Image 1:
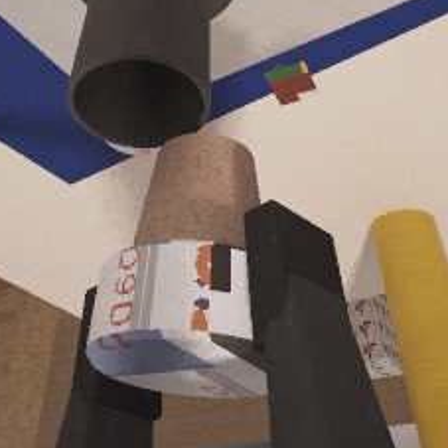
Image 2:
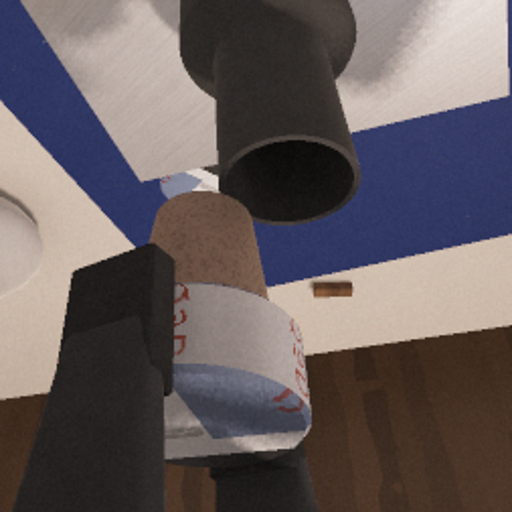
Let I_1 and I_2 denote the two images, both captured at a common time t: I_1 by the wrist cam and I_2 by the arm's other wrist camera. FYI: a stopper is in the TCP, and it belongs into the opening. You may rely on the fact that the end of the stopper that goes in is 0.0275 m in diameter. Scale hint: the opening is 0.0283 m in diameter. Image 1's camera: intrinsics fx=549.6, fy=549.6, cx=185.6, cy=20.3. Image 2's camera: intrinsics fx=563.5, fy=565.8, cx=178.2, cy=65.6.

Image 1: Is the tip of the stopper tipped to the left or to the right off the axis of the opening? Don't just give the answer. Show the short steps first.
Tip at (205, 160)
30 mm back along its center line: (197, 298)
If it were straight, that would be at (205, 295)
The difference has a component of 8.0 px to the left
At about 5.22 px/mm, that's 8.0 / 5.22 = 1.5 mm
Its rear end leans asin(1.5 / 30) = 3° that way, so its tip points to the right
So: Right
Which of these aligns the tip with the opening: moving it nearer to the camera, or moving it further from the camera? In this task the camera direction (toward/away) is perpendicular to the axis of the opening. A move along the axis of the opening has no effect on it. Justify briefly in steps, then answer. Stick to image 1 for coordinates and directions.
Image 1: tip at (205, 160), opening at (138, 105)
Image 2: tip at (203, 223), opening at (288, 183)
Let g be the gap along the axis, d the offset away from image 1's camera, and s the offset to the right in image 1
s ≈ 15.7 mm
In image 1 it looks 11.0 mm out along the axis: 0.77 g + 0.63 d - 0.05 s = 11.0
In image 2 it looks 6.5 mm out along the axis: 0.79 g - 0.29 d + 0.54 s = 6.5
Solving: g = 3.0 mm, d = 15.0 mm
So: Nearer
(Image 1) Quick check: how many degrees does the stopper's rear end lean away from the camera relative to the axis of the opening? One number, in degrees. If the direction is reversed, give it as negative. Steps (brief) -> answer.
If it were straight, the stopper would be seen about 56° from end-on
It's seen about 59° from end-on
Its rear end leans 59 - 56 = 3° further from the camera, so its tip points nearer to the camera
So: 3
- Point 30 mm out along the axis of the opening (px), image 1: (122, 238)
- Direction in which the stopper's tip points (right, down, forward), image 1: [0.08, -0.70, 0.71]
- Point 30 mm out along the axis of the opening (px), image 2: (310, 316)
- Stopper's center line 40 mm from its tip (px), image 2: (198, 411)
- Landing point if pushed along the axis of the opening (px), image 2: (203, 212)
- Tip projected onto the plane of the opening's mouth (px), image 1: (205, 150)
